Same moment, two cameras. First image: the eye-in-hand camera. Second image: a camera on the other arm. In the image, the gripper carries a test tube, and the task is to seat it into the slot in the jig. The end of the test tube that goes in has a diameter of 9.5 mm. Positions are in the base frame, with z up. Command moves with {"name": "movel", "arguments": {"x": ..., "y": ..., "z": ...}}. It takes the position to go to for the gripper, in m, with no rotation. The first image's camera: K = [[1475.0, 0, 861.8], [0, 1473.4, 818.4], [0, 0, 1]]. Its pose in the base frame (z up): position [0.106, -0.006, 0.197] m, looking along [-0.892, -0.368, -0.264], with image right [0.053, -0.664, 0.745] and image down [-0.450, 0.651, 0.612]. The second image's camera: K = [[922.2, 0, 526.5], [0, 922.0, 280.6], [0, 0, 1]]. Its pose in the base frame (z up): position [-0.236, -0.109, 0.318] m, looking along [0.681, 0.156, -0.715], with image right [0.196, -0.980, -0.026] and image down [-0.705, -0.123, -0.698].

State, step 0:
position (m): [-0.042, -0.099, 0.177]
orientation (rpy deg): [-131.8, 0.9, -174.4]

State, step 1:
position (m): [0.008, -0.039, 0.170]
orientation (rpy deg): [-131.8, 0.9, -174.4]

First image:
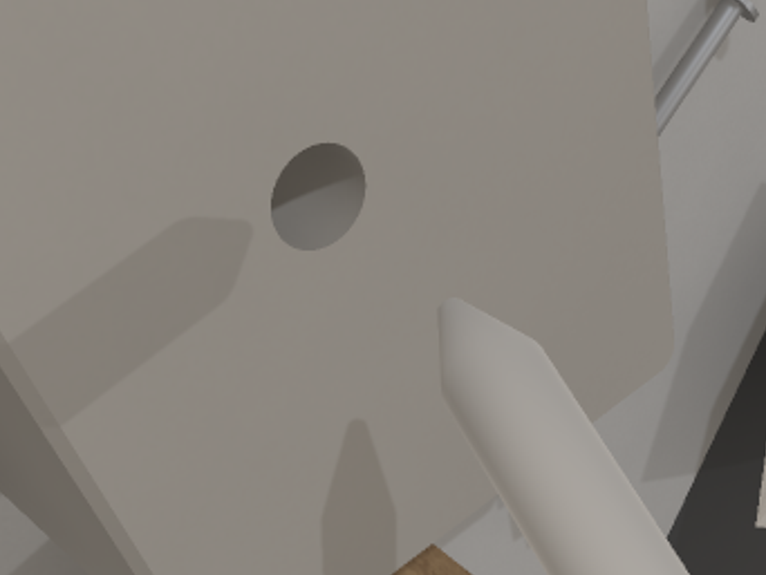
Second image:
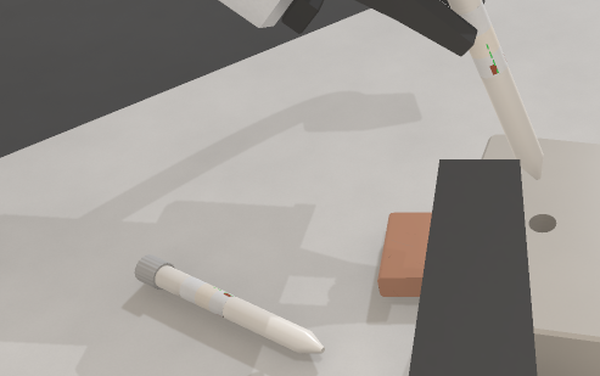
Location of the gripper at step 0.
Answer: [-0.042, -0.099, 0.177]
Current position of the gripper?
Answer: [0.008, -0.039, 0.170]
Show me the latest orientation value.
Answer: [-131.8, 0.9, -174.4]
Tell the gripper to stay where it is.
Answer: {"name": "movel", "arguments": {"x": 0.008, "y": -0.039, "z": 0.170}}
